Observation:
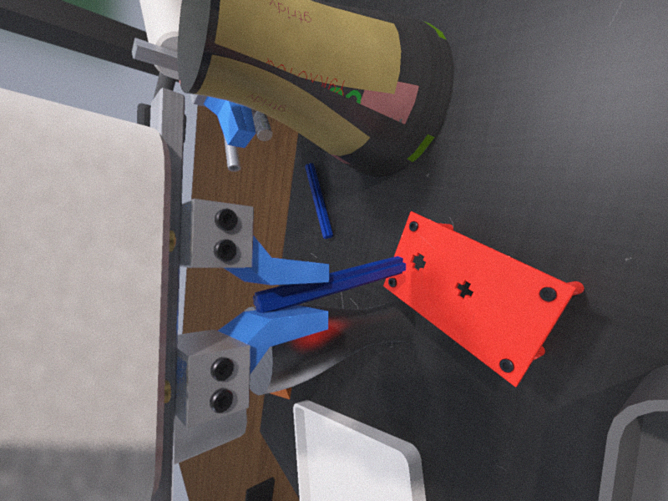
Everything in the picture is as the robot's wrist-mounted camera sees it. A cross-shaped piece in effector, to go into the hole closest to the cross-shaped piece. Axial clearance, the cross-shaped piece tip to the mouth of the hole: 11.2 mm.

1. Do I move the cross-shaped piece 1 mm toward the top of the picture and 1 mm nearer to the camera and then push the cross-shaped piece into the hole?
No. Swing the cross-shaped piece's tail end 10 degrees toward the top of the picture and 6 degrees nearer to the camera, pivoting on its tip. Roll it 12 degrees clockwise, as seen from its tail end. Then make that move, and push it straight in.
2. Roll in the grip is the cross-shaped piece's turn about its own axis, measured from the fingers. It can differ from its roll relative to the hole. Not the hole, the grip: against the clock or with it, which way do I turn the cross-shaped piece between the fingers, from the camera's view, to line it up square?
against
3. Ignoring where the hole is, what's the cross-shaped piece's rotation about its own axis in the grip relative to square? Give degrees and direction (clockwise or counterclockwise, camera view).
15° clockwise
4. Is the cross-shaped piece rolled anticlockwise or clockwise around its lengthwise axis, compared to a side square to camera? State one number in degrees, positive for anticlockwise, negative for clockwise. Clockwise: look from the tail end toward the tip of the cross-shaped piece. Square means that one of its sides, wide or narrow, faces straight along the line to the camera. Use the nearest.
-27
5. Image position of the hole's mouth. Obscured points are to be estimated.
[418, 262]
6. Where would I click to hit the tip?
[400, 264]
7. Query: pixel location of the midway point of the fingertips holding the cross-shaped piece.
[312, 294]
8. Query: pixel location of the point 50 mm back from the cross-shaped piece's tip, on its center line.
[304, 291]
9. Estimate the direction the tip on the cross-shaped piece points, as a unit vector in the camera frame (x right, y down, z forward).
[0.83, -0.17, 0.53]
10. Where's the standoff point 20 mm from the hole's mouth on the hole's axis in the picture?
[389, 263]
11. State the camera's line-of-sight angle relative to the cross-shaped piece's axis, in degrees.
47 degrees
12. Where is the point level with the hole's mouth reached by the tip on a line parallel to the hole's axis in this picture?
[416, 263]
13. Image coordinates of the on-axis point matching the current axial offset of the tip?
[402, 262]
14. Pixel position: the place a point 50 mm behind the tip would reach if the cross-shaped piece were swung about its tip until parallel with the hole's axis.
[308, 268]
